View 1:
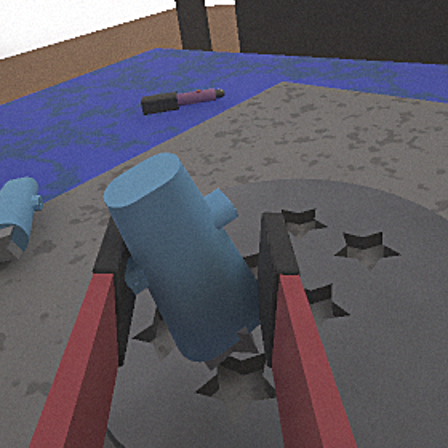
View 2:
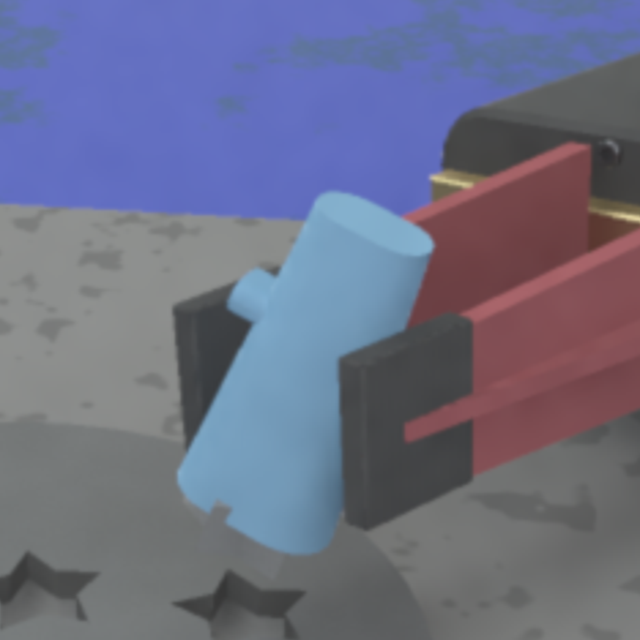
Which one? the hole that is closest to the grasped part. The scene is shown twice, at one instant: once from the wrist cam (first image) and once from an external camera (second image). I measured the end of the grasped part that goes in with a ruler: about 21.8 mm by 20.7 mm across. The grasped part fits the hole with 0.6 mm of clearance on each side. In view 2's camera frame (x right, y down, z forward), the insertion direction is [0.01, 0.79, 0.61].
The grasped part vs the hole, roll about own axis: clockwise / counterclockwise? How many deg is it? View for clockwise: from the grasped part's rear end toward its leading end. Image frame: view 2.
Clockwise, 21°
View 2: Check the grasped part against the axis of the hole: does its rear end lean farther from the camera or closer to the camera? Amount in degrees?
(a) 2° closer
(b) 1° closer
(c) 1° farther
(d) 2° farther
a
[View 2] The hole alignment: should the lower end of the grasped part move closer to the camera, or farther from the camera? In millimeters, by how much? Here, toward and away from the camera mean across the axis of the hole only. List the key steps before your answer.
View 2: leading end at (241, 536), hole at (244, 610)
View 1: leading end at (229, 331), hole at (238, 381)
Let g be the gap along the axis, d the offset away from view 2's camera, and s the offset to the right in view 2
s ≈ -1.3 mm
In view 2 it looks 12.0 mm out along the axis: 0.81 g + 0.58 d = 12.0
In view 1 it looks 12.1 mm out along the axis: 0.64 g - 0.57 d - 0.52 s = 12.1
Solving: g = 16.2 mm, d = -1.9 mm
So: Farther, 1.9 mm
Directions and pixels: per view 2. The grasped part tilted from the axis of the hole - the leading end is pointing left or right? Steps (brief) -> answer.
Leading end at (241, 536)
50 mm back along its center line: (354, 270)
If it were straight, that would be at (259, 249)
The difference has a component of 96.5 px right
At about 6.96 px/mm, that's 96.5 / 6.96 = 13.9 mm
Its rear end leans asin(13.9 / 50) = 16° that way, so its leading end points left
So: Left
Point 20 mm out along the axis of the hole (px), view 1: (229, 327)
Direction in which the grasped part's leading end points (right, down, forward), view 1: [0.34, 0.80, 0.50]
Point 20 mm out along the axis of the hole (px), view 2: (250, 510)
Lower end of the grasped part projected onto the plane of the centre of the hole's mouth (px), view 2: (236, 616)
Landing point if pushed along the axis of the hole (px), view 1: (236, 375)
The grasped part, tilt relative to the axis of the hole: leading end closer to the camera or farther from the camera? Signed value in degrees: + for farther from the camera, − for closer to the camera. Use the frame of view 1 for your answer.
10
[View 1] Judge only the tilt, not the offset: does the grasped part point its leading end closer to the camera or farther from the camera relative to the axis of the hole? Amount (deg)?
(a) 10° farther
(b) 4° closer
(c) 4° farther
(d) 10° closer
a
